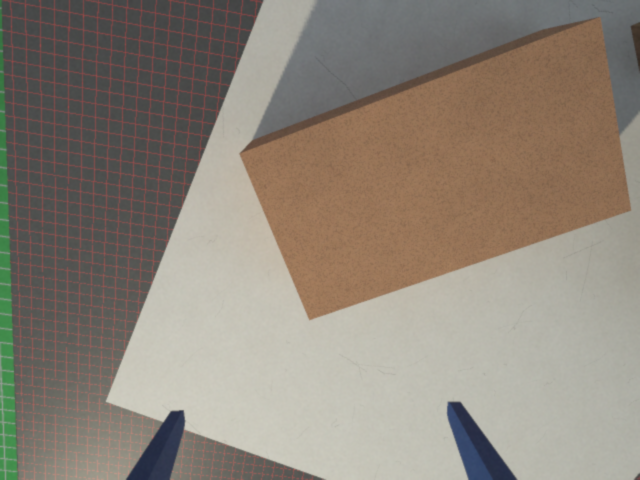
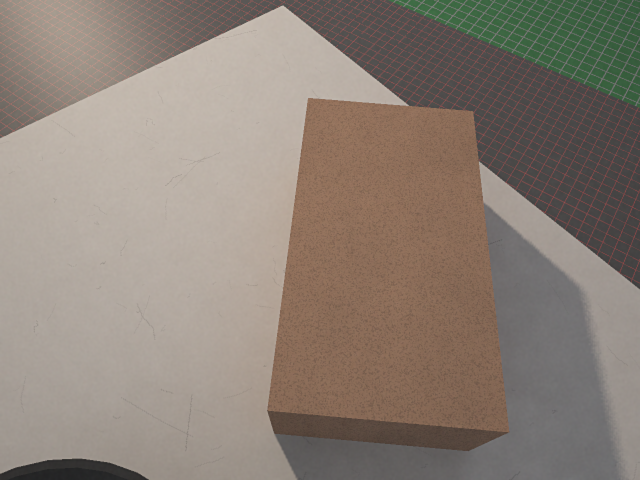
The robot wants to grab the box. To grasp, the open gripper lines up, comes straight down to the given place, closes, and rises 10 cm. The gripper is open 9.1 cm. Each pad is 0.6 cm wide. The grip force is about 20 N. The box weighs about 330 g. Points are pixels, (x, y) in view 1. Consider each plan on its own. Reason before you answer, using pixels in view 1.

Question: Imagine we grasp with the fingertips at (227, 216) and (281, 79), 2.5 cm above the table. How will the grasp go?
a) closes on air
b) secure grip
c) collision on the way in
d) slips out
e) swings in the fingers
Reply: Way in: clear.
The fingers overlap it by 3.7 cm from their tips.
They meet a corner or a slope.
That's too steep for friction to hold.
Answer: d

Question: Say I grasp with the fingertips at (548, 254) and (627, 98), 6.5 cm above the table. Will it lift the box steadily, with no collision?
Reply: Way in: clear.
Between the pads: nothing. They close 0.3 cm short of it.
Answer: No.
